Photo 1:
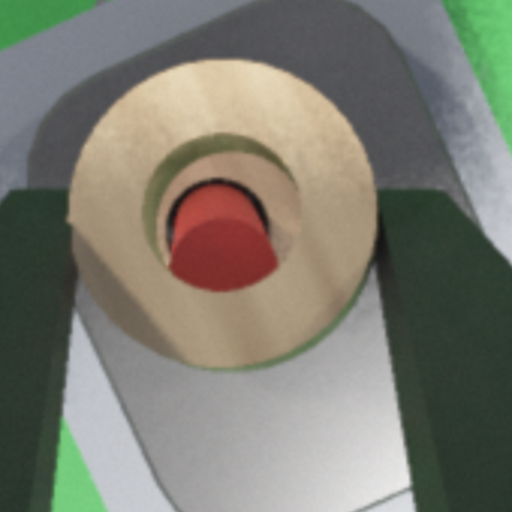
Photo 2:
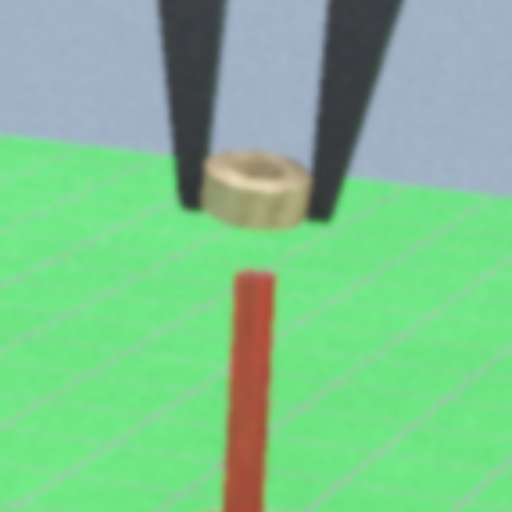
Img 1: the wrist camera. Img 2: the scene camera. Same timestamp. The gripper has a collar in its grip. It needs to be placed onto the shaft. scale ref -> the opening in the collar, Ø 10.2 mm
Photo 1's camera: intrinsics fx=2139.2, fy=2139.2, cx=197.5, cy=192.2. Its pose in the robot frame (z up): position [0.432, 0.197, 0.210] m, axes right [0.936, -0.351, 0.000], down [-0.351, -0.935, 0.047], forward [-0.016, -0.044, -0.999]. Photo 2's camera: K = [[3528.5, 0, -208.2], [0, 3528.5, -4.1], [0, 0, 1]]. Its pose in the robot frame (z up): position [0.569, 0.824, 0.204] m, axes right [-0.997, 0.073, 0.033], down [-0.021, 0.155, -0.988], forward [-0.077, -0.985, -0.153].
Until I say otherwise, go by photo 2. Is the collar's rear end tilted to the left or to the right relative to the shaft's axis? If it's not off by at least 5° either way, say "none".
none
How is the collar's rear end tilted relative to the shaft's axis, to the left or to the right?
right
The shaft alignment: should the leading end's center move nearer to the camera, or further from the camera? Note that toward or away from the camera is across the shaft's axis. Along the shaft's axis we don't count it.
further
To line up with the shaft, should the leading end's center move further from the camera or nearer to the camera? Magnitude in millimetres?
further, 4.2 mm
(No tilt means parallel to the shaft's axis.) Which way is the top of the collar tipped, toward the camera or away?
toward
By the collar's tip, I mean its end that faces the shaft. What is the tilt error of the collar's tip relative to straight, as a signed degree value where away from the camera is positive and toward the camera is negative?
+11°
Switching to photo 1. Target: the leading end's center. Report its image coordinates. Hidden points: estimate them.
(231, 226)
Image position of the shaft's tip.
(223, 273)
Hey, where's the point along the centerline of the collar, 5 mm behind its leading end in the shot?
(225, 218)
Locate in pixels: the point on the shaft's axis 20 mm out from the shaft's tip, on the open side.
(227, 299)
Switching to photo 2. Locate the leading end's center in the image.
(253, 210)
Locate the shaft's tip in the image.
(255, 274)
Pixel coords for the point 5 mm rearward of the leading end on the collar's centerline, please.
(256, 186)
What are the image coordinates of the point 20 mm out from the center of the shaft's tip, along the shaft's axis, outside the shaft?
(261, 170)
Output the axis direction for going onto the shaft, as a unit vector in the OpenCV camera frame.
[-0.03, 0.99, 0.15]
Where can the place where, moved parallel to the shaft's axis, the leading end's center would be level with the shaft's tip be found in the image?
(250, 279)
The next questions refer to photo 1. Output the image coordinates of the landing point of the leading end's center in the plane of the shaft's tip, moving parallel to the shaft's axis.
(228, 215)
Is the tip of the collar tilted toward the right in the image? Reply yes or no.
yes
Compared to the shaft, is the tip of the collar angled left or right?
Right.
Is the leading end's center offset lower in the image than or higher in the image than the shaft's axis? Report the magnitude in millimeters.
higher, 4.3 mm
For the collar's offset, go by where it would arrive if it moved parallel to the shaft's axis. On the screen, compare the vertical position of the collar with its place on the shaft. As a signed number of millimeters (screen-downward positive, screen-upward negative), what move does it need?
+4.3 mm
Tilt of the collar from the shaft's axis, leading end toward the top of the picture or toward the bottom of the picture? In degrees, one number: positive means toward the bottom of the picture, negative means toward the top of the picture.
10
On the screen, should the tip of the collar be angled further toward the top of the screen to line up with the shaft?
Yes
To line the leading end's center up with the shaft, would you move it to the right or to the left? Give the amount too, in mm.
left, 0.4 mm
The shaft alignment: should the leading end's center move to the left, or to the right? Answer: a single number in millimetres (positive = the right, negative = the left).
-0.4
